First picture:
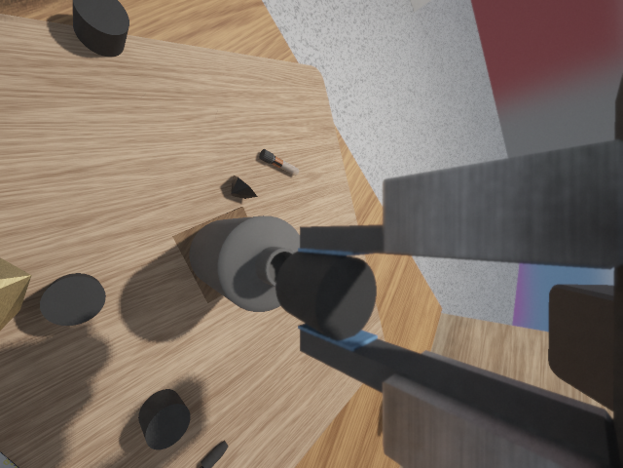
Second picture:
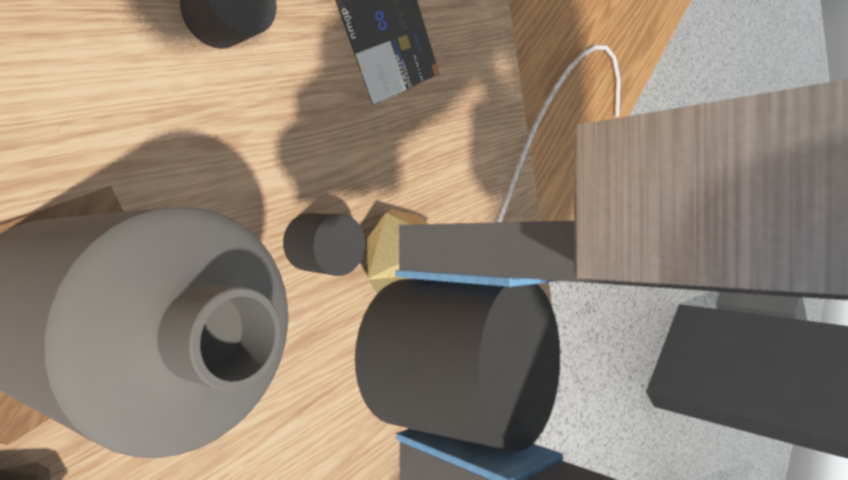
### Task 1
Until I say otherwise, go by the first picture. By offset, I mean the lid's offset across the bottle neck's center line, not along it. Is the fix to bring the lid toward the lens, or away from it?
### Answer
Away from the lens, 10.8 mm.
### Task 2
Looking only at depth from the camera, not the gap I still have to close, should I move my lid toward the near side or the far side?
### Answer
Toward the far side.
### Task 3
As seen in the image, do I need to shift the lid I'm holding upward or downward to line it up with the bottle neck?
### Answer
upward
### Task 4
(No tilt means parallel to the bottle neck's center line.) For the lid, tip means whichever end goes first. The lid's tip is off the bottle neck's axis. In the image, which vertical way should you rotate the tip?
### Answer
Down
